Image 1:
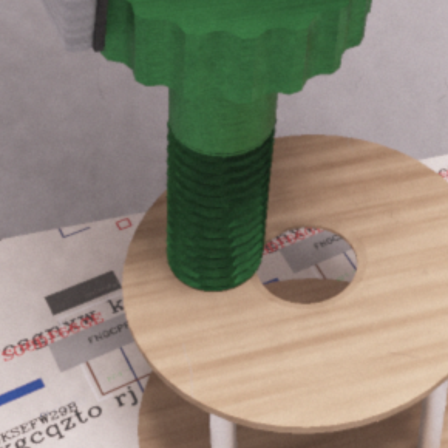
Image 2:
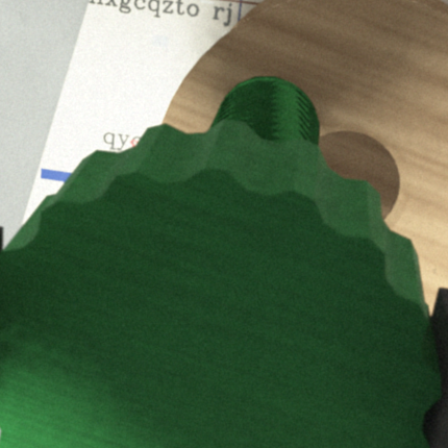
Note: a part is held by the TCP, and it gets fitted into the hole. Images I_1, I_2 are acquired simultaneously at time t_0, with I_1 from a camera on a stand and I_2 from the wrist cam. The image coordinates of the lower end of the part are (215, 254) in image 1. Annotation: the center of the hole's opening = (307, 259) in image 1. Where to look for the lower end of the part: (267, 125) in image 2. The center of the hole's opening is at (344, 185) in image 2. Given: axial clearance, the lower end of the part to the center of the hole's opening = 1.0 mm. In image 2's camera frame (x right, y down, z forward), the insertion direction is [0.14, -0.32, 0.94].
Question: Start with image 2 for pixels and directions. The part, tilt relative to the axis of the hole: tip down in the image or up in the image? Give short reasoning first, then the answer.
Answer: Tip at (267, 125)
50 mm back along its center line: (238, 237)
If it were straight, that would be at (234, 206)
The difference has a component of 31.1 px down in the image
At about 6.92 px/mm, that's 31.1 / 6.92 = 4.5 mm
Its rear end leans asin(4.5 / 50) = 5° that way, so its tip points up in the image
=> Up
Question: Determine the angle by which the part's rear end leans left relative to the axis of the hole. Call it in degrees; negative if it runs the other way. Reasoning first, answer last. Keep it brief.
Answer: Tip at (267, 125)
50 mm back along its center line: (238, 237)
If it were straight, that would be at (234, 206)
The difference has a component of 4.0 px right
At about 7.26 px/mm, that's 4.0 / 7.26 = 0.6 mm
Its rear end leans asin(0.6 / 50) = 1° that way, so its tip points left
=> -1
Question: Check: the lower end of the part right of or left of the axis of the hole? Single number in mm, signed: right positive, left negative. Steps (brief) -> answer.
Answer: Tip at (267, 125), hole at (344, 185)
Gap along the axis ≈ 1.0 mm
Pushed straight in, it lands at (267, 124)
Its miss has a component of 78.6 px left
Scale that way ≈ 5.31 px/mm
Offset = 78.6 / 5.31 = 14.8 mm
=> -14.8
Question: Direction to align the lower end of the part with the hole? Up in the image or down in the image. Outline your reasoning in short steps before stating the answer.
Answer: Tip at (267, 125), hole at (344, 185)
Gap along the axis ≈ 1.0 mm
Pushed straight in, it lands at (267, 124)
Its miss has a component of 58.0 px up in the image
Scale that way ≈ 5.14 px/mm
Offset = 58.0 / 5.14 = 11.3 mm
=> Down
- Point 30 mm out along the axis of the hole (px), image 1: (309, 158)
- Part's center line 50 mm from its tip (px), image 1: (224, 88)
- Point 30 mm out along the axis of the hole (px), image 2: (342, 238)
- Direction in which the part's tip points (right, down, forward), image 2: [0.13, -0.40, 0.91]
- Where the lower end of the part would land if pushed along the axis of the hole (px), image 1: (215, 257)
